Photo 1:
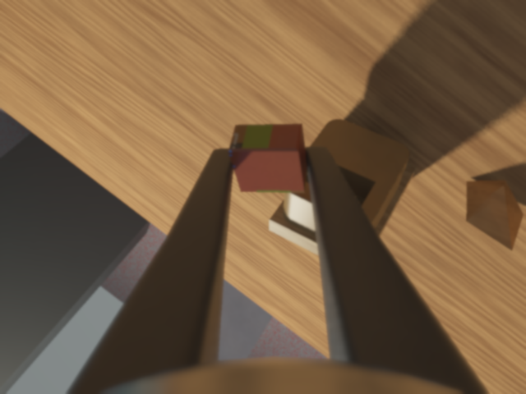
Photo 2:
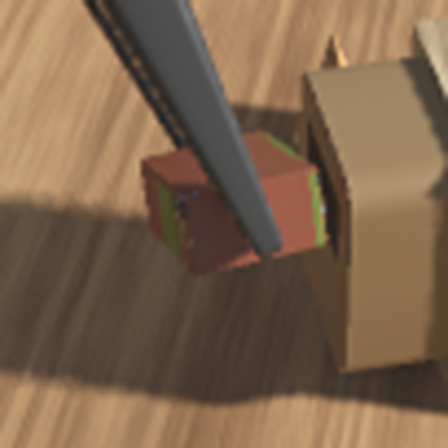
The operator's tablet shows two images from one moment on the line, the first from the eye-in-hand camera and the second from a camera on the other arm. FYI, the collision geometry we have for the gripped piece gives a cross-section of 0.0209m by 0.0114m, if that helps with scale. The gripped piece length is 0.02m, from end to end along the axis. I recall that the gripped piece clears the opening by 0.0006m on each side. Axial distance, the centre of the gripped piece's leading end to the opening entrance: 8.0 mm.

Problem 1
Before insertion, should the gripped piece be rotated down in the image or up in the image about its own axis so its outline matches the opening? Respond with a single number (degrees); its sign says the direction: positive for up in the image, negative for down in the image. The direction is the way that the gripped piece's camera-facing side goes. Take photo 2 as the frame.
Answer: -23
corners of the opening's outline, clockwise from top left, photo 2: [307, 115], [340, 205], [338, 265], [306, 175]
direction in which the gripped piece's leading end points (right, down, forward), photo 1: [0.16, 0.62, 0.77]

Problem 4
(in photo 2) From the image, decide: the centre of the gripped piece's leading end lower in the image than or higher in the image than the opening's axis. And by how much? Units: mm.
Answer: higher, 1.3 mm

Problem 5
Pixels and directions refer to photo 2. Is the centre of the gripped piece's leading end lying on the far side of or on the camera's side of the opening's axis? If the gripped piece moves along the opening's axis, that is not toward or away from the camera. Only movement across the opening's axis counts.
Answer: camera's side

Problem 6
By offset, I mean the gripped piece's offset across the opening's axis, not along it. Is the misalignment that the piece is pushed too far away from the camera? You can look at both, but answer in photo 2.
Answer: No
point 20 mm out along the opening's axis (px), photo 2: [198, 207]
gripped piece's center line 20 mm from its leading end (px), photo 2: [166, 215]
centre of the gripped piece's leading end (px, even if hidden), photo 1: [274, 180]
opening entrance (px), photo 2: [322, 189]
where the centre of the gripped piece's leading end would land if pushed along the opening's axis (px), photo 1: [274, 194]
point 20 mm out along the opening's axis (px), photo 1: [347, 142]
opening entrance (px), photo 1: [339, 181]

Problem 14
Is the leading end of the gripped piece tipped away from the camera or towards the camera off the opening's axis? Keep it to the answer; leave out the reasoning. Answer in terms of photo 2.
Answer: away

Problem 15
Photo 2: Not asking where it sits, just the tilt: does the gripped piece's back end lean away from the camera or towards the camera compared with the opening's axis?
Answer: towards
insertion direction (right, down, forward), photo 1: [0.01, 0.58, 0.81]

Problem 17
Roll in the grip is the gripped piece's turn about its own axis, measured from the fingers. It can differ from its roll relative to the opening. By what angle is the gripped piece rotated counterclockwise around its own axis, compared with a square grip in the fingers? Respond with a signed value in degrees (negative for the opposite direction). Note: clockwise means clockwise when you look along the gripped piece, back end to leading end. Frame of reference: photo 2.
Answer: -9

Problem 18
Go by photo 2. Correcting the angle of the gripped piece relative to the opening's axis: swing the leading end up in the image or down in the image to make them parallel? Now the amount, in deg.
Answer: down, 5°
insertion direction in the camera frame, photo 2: [0.99, -0.14, 0.09]
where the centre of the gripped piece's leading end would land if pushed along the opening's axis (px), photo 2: [350, 176]
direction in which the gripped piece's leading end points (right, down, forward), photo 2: [0.95, -0.22, 0.23]
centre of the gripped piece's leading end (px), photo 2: [297, 184]

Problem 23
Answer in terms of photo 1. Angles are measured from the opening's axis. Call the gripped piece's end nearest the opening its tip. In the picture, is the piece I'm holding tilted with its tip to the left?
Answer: No

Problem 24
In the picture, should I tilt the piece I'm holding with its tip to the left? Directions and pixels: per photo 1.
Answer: Yes
